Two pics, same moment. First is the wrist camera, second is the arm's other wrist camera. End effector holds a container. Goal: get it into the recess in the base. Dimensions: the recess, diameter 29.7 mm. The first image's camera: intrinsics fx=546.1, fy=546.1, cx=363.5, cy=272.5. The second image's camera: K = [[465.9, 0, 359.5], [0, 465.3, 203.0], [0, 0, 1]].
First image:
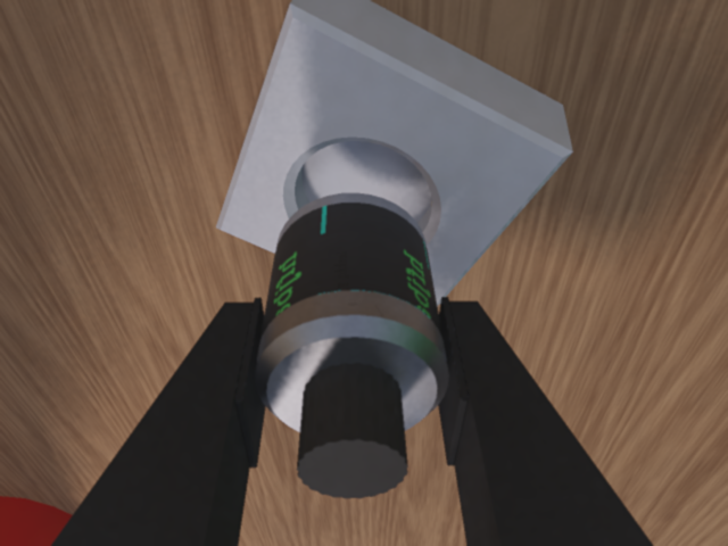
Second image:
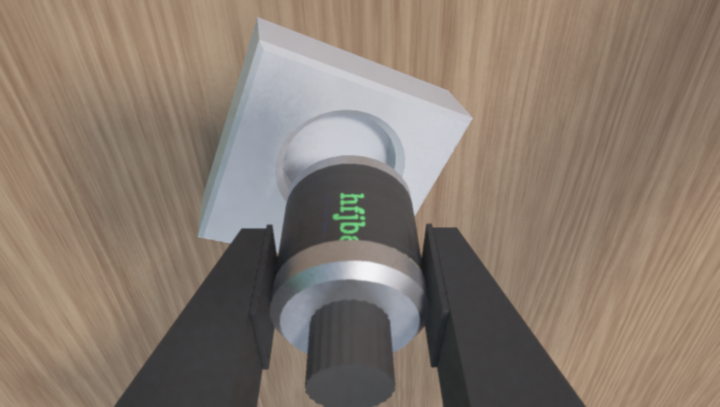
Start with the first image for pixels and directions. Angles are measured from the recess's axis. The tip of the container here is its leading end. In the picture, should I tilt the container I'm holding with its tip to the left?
No

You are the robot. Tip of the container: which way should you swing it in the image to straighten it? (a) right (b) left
a

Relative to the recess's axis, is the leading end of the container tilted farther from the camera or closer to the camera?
farther

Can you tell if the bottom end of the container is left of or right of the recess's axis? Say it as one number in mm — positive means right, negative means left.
0.4

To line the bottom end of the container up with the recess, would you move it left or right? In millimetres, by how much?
left, 0.4 mm
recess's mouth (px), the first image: [360, 208]
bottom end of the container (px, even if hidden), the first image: [351, 250]
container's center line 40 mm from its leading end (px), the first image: [352, 429]
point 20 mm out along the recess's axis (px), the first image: [343, 273]
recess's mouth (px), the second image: [341, 170]
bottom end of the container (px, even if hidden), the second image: [349, 201]
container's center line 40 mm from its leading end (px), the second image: [350, 353]
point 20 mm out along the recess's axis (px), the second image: [356, 217]
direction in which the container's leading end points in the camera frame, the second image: [-0.02, -0.64, 0.76]
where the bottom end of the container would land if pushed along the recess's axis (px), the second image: [340, 170]
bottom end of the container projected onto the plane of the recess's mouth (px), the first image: [362, 208]
